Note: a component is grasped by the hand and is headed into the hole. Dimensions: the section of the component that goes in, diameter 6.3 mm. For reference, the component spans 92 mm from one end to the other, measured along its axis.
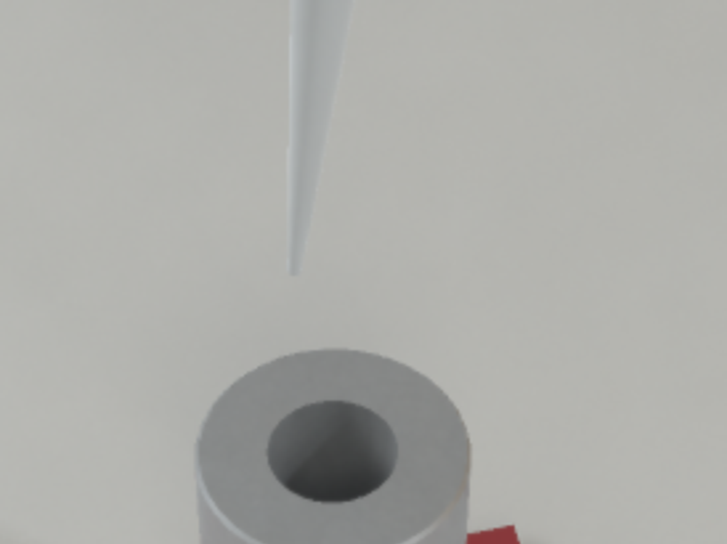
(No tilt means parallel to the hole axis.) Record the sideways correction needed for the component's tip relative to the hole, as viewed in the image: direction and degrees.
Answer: Right, 4.1°
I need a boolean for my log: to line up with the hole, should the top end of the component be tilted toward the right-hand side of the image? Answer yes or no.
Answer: no
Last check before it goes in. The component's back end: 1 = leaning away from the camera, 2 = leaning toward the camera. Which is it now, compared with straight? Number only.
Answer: 2
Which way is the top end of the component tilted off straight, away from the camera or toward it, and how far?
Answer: Toward the camera, 9.8 degrees
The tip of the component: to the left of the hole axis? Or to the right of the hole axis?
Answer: Left
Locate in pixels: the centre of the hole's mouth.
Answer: [332, 451]
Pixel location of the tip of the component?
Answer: [294, 269]
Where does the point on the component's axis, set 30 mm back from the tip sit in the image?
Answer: [317, 45]
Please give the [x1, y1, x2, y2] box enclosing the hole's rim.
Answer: [267, 401, 397, 502]
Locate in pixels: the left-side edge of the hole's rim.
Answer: [267, 452]
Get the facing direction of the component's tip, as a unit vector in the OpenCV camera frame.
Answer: [-0.04, 0.38, 0.92]
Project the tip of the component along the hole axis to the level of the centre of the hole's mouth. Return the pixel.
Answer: [298, 450]
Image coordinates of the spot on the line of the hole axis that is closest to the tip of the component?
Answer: [331, 270]
